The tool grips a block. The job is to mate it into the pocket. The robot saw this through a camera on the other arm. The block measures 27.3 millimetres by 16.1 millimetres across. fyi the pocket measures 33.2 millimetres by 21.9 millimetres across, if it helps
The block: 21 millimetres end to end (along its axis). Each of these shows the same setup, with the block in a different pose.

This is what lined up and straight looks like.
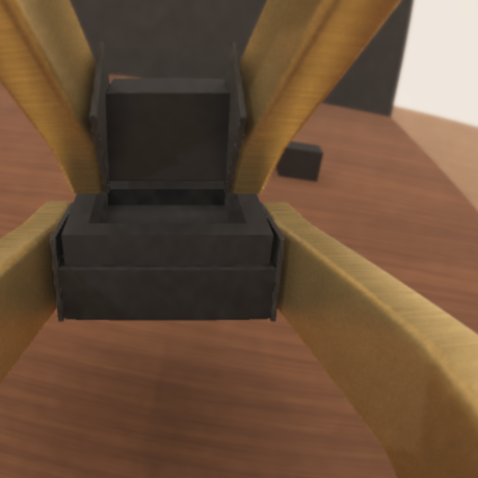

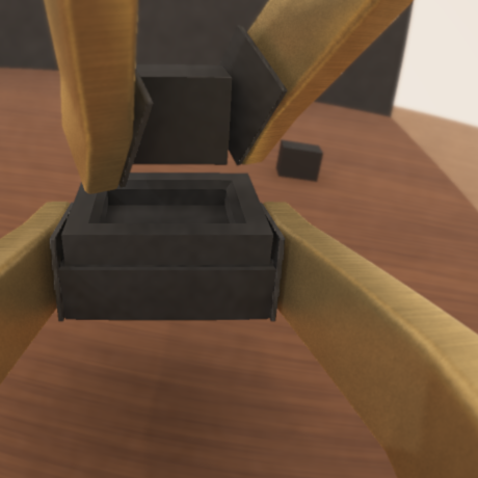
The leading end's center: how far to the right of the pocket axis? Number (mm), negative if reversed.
0.6
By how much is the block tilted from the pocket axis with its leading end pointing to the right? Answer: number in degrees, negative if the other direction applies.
0
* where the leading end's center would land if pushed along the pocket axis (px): (169, 195)

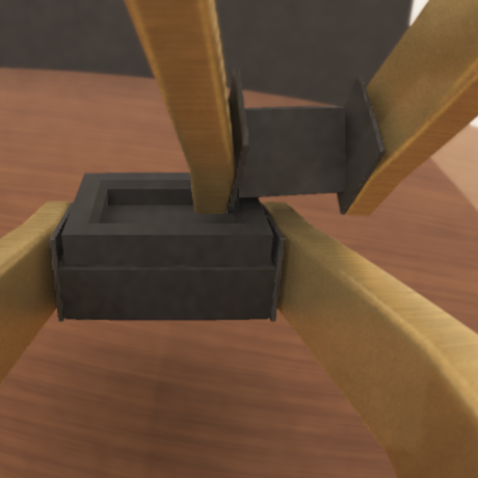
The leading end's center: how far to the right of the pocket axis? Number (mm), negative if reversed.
30.7
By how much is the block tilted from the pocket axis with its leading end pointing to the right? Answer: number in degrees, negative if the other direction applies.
6
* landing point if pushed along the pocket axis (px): (284, 199)

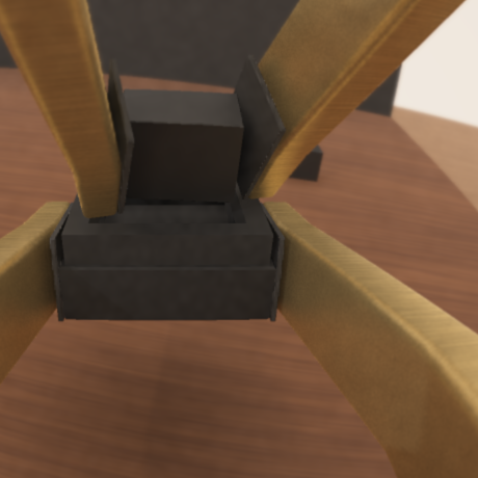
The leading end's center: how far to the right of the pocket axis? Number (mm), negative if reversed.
2.6
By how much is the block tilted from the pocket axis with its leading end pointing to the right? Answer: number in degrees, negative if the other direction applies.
-1
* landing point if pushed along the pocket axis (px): (176, 199)

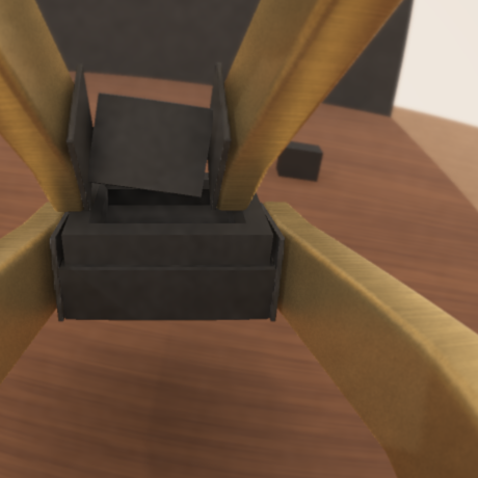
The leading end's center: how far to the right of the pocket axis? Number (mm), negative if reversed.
-5.8
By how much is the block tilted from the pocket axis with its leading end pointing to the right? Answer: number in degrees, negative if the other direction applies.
-9
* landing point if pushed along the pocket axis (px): (144, 199)

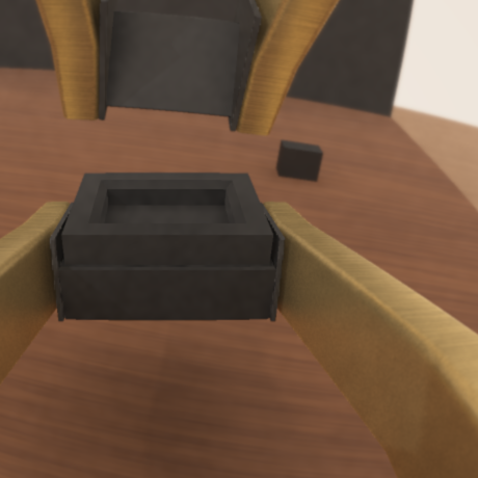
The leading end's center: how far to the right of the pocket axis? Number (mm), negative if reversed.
0.0
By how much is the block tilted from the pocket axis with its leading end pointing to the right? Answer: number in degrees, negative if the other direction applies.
-5
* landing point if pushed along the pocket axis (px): (167, 203)

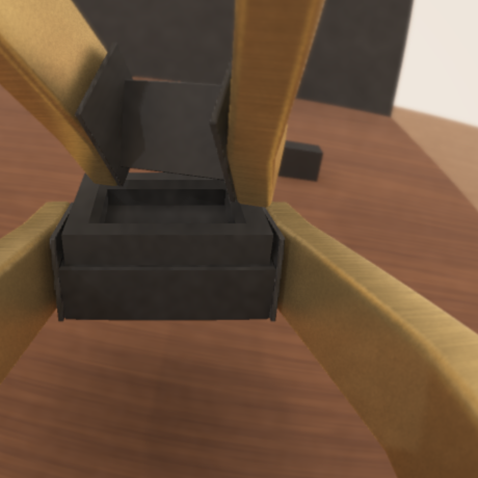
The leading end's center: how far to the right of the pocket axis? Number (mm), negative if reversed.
4.3
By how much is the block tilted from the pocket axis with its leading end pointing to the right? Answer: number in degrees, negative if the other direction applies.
-3
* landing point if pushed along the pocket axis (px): (183, 200)

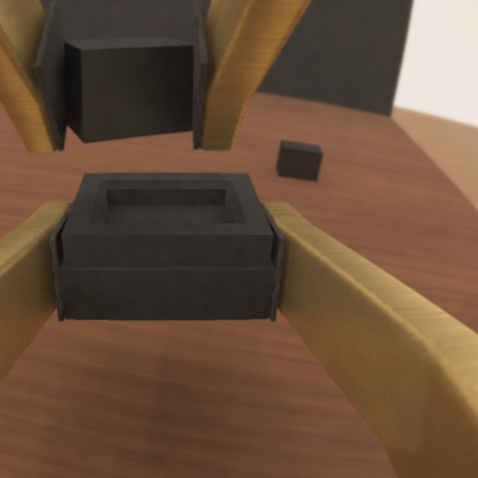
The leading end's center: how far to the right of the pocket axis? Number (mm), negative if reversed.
-9.6
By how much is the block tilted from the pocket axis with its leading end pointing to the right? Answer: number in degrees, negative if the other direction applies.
-2
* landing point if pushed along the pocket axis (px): (130, 195)
